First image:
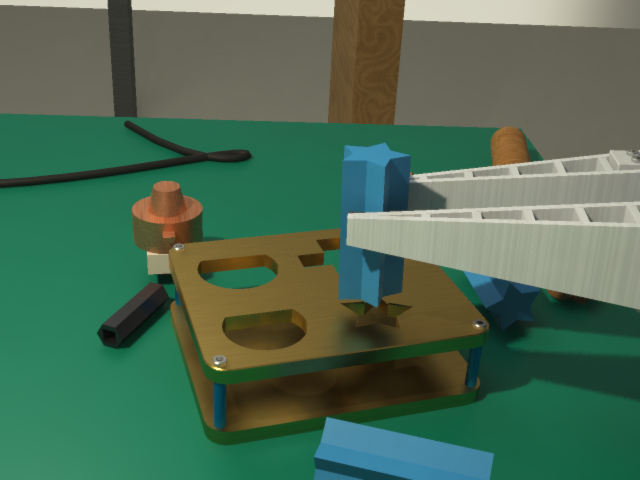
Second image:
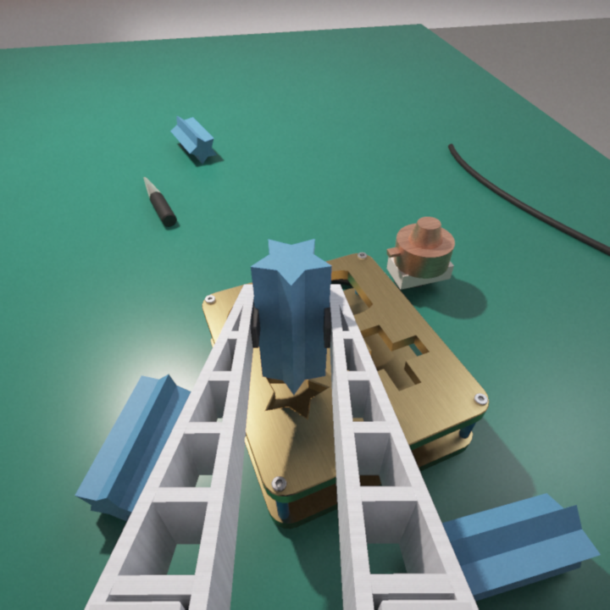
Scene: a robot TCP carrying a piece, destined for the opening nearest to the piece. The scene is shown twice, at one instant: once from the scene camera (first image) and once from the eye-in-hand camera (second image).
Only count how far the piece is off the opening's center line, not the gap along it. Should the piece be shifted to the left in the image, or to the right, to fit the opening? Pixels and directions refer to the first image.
It should be shifted to the right.
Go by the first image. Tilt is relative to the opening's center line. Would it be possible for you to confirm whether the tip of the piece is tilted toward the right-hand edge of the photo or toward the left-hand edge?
It is tilted toward the right-hand edge.
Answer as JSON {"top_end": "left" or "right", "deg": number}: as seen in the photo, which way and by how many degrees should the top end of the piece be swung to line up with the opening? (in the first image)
{"top_end": "right", "deg": 1.9}
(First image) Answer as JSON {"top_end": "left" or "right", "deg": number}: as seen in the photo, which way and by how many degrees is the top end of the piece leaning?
{"top_end": "left", "deg": 1.9}
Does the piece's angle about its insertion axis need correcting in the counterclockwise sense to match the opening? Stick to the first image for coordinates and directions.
Yes.
